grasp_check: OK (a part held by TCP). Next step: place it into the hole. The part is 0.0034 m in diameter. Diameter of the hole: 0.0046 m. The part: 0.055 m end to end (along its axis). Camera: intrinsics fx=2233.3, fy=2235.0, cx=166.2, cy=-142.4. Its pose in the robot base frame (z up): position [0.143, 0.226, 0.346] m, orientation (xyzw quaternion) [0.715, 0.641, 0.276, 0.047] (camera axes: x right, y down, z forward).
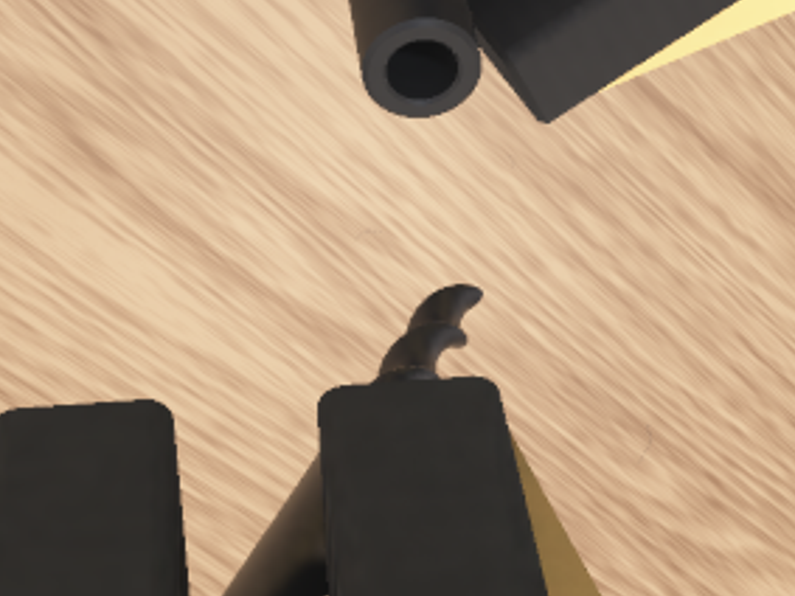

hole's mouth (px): (422, 72)
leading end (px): (456, 301)
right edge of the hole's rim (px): (458, 65)
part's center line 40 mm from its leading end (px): (306, 544)
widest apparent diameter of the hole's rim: 73 px
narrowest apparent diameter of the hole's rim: 59 px
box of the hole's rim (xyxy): [386, 42, 458, 102]
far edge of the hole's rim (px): (428, 101)
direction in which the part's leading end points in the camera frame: [0.28, -0.06, 0.96]
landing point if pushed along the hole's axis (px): (421, 132)
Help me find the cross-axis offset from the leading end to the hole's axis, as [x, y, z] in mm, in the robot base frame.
[-4.8, -0.2, 0.1]
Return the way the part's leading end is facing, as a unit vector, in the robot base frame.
[0.39, 0.55, -0.74]
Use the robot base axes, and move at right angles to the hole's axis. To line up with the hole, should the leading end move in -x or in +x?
-x
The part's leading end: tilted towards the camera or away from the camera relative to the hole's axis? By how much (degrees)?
away, 29°
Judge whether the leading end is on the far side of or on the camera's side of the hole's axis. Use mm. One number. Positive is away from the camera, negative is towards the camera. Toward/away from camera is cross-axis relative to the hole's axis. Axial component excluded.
4.7
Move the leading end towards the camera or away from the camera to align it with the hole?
towards
